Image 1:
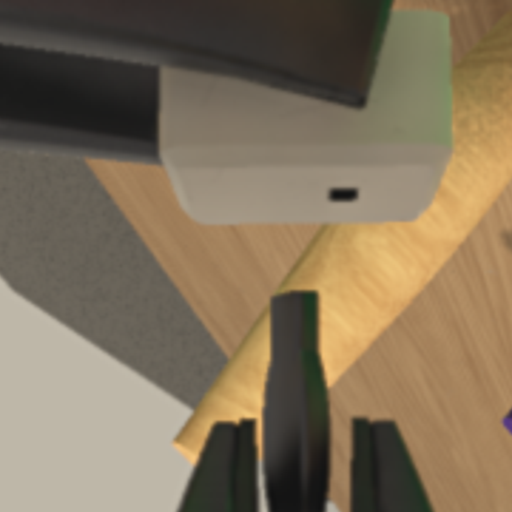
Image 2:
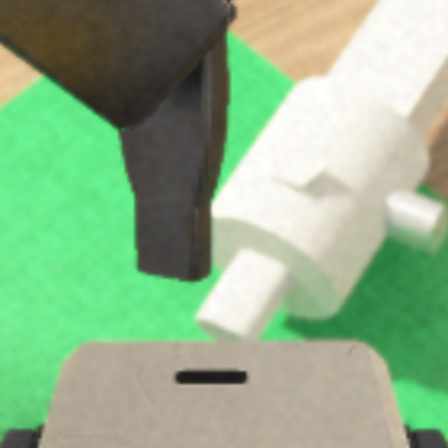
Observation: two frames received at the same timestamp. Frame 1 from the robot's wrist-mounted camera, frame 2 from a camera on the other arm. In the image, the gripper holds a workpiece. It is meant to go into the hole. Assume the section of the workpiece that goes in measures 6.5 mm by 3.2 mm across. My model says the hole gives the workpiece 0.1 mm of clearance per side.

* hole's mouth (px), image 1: (343, 194)
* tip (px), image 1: (294, 294)
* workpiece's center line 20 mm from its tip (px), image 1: (296, 481)
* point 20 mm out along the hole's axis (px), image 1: (346, 373)
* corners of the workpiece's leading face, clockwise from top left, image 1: (266, 297), (297, 288), (322, 290), (291, 299)
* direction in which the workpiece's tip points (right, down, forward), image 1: [-0.01, -0.99, 0.16]
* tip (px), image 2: (173, 273)
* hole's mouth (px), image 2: (211, 377)
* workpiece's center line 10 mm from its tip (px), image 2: (172, 156)
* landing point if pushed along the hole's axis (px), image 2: (175, 401)
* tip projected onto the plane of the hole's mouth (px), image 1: (293, 188)
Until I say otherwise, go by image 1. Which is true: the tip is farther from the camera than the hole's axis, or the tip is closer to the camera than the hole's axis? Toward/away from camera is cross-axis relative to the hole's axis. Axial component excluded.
closer
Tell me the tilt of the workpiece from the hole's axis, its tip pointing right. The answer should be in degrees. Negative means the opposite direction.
0
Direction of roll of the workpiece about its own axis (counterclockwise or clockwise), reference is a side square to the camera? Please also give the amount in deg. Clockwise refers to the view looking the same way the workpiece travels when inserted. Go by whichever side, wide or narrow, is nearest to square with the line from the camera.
clockwise, 31 deg
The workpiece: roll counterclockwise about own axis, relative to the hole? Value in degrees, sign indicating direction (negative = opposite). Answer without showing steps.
-31
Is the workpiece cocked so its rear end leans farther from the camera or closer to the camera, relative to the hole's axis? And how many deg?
0 deg
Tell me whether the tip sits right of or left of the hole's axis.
left
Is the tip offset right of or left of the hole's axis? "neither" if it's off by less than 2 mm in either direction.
left
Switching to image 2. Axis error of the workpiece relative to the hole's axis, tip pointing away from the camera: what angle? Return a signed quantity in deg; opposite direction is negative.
0
